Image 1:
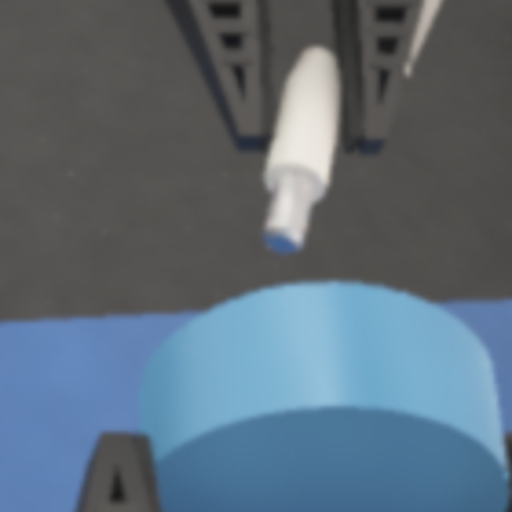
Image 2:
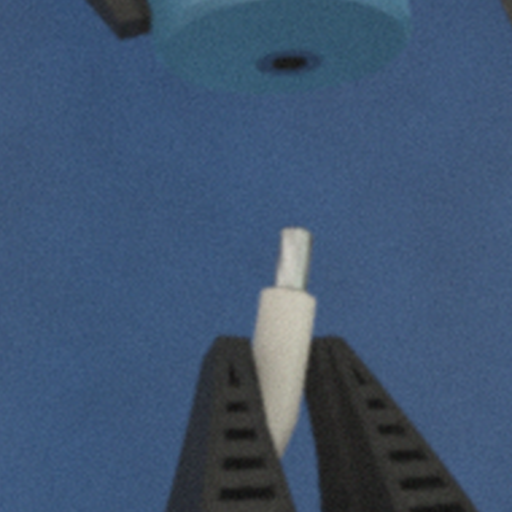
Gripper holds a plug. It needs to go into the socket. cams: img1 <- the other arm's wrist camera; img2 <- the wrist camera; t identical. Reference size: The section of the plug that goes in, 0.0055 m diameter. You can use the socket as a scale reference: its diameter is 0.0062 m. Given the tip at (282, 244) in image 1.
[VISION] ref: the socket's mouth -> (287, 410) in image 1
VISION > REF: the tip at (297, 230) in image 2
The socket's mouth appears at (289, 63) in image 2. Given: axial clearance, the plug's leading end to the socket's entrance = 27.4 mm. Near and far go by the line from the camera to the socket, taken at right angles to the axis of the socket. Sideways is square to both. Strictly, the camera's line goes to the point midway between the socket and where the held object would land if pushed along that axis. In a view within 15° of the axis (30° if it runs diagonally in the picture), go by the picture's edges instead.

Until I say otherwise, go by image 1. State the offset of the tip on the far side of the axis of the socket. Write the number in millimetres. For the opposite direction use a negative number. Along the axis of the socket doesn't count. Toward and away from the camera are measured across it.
2
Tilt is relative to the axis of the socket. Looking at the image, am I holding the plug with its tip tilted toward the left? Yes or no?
Yes
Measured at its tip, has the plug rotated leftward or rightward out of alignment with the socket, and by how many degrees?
Leftward, 14°
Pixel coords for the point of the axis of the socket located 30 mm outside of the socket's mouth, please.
(275, 222)
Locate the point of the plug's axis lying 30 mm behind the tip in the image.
(313, 90)
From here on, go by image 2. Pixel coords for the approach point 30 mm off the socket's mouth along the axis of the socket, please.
(307, 244)
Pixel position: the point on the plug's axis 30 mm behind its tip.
(268, 418)
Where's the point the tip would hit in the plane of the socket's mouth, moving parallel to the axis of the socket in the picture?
(280, 65)
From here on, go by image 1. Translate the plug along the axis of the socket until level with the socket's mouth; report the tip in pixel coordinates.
(293, 417)
